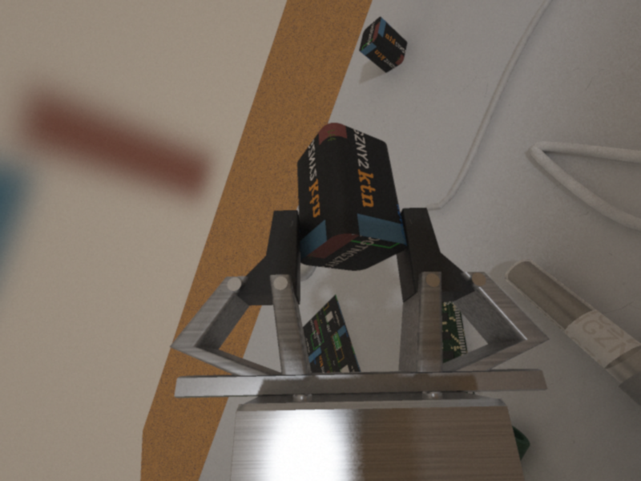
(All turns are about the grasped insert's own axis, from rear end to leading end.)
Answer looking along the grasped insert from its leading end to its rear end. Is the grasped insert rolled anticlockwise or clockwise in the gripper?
anticlockwise
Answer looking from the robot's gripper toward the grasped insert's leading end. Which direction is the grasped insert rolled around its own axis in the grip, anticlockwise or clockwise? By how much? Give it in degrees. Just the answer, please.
clockwise, 30°
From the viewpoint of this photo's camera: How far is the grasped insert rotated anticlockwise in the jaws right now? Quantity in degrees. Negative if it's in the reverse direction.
-30
